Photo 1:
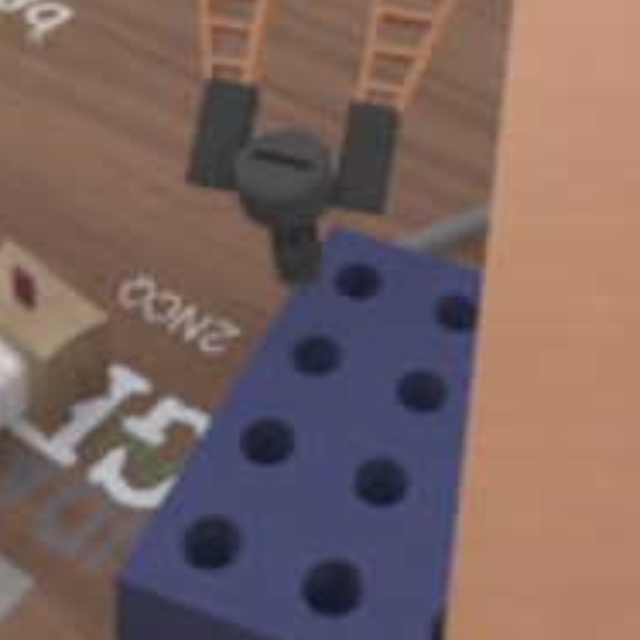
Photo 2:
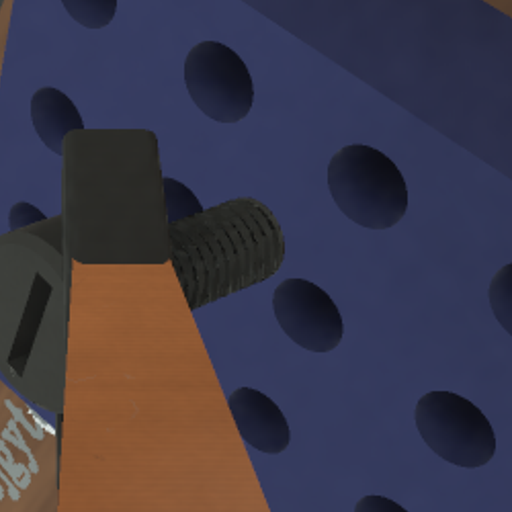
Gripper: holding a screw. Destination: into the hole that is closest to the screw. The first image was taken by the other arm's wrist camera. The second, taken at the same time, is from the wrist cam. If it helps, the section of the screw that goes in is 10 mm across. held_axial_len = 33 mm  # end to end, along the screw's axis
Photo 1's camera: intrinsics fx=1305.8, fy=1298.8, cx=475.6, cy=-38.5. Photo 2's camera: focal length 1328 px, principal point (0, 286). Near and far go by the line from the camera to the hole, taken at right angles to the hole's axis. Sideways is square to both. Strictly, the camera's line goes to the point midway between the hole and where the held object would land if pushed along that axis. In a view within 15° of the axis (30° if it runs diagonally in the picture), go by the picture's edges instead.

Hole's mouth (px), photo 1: (316, 355)
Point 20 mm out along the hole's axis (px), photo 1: (322, 289)
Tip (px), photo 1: (299, 271)
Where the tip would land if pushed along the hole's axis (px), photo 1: (293, 351)
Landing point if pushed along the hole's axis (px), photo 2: (373, 153)
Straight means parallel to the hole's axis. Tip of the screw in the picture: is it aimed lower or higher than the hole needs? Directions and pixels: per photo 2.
lower
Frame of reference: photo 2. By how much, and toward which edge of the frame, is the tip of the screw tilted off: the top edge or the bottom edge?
9.6° toward the bottom edge
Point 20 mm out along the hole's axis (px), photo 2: (269, 257)
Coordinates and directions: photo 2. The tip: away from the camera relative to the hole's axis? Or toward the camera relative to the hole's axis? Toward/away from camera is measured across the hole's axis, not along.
Toward
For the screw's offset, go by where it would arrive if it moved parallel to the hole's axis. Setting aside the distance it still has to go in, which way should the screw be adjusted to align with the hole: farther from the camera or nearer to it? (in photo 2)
Farther
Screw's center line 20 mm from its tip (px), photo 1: (289, 205)
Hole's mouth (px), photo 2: (366, 187)
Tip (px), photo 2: (252, 237)
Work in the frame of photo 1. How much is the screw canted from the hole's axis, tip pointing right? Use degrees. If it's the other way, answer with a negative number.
8.7
